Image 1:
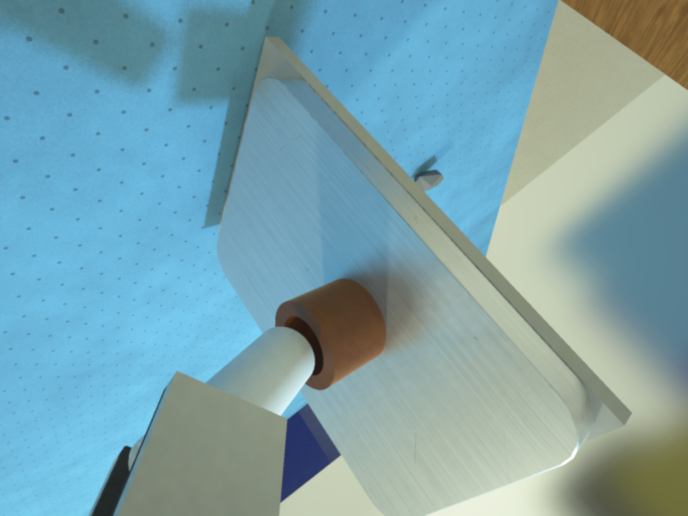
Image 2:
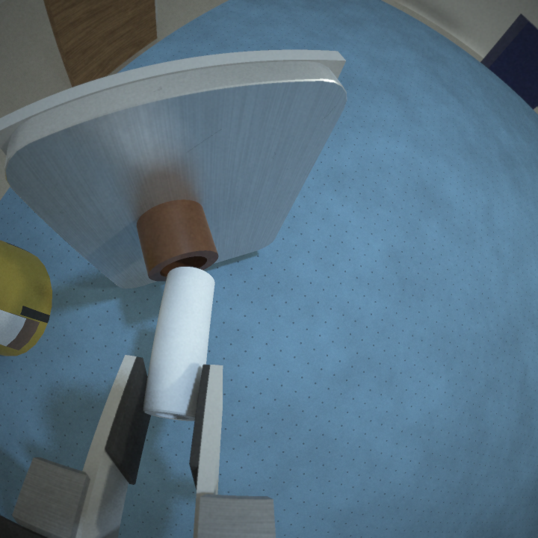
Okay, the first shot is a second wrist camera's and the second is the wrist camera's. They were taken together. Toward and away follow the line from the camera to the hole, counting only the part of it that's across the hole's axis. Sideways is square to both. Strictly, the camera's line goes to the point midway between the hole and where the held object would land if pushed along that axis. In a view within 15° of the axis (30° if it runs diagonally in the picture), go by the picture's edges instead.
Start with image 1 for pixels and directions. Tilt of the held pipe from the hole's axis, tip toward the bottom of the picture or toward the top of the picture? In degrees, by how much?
Up, 12 degrees
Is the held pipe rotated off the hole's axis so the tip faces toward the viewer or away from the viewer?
Away
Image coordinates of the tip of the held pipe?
x=284, y=356
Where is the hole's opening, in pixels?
x=302, y=345
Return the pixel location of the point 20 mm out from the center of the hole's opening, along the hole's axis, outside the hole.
x=236, y=380
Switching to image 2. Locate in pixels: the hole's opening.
x=183, y=267
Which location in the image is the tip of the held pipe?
x=190, y=281
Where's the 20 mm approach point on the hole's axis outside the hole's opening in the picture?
x=201, y=322
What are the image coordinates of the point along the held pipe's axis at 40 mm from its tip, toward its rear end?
x=173, y=398
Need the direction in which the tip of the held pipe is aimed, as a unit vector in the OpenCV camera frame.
[0.00, -0.81, 0.59]
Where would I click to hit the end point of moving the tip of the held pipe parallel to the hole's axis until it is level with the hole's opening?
x=186, y=266
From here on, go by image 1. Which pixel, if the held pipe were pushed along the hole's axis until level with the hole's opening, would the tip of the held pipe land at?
x=301, y=347
